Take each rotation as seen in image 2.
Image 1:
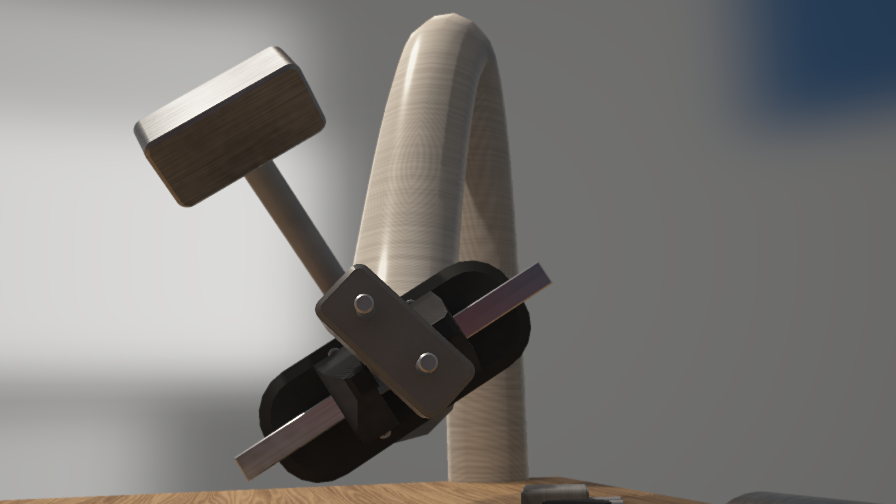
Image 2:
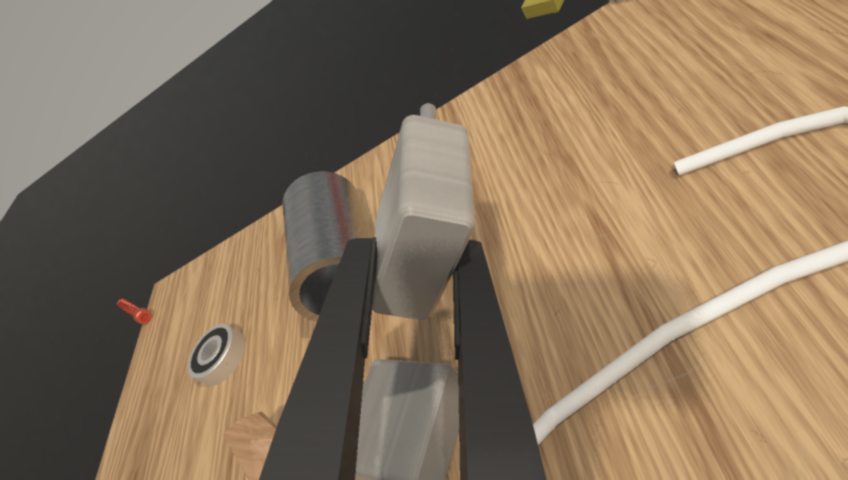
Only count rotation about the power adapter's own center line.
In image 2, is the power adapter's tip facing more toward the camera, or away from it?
Away

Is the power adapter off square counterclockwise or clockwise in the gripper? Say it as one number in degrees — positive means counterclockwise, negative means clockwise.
-15
